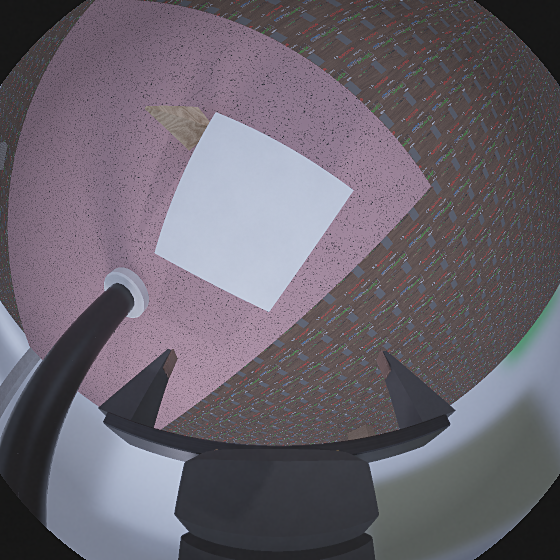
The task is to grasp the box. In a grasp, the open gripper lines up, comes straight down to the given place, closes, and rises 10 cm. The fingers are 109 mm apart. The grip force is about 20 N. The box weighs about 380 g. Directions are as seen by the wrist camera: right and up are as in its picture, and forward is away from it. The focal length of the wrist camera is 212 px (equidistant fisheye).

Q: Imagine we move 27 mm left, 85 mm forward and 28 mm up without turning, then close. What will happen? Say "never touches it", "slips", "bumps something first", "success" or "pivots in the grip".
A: never touches it

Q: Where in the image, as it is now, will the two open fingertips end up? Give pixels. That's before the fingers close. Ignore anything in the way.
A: (190, 293) and (308, 294)

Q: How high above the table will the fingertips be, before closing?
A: 100 mm

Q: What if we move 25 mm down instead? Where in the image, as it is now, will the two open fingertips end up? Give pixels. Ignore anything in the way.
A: (181, 393) and (372, 394)

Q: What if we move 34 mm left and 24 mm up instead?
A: (126, 306) and (320, 314)

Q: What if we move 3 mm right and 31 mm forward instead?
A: (200, 339) and (362, 340)

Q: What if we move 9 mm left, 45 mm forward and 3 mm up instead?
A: (191, 329) and (340, 332)

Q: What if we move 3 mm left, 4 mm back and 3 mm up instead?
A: (167, 349) and (377, 352)

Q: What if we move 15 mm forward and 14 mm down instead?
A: (189, 368) and (365, 369)

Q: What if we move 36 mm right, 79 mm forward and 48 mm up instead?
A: (257, 270) and (377, 272)

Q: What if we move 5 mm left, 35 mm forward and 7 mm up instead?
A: (191, 327) and (350, 329)
